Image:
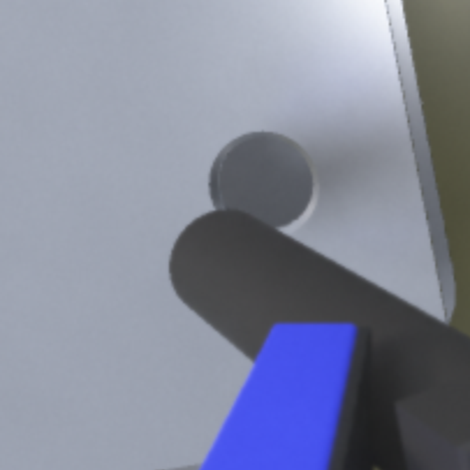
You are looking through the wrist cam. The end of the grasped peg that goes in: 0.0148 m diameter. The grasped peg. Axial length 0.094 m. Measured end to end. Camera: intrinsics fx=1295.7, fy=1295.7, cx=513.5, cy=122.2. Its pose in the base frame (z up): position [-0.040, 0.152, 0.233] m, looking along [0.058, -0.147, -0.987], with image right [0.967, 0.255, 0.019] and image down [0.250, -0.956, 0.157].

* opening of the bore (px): (264, 185)
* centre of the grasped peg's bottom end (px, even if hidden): (219, 259)
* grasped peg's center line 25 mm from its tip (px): (282, 303)
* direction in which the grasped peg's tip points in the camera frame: [-0.50, -0.12, 0.86]
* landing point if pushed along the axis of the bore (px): (253, 216)
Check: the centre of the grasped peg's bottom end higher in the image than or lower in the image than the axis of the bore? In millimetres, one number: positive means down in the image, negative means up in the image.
5.0
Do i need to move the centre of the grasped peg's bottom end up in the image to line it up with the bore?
yes
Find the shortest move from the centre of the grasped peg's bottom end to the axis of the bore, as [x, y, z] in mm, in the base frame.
[0.5, 5.3, 0.0]
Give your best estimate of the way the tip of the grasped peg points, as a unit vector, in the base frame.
[-0.46, -0.14, -0.88]
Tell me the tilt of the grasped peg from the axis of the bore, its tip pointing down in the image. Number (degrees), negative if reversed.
1.0
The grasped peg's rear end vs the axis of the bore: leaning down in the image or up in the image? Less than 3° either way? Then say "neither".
neither
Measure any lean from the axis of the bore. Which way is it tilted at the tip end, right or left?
left
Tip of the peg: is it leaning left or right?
Left.
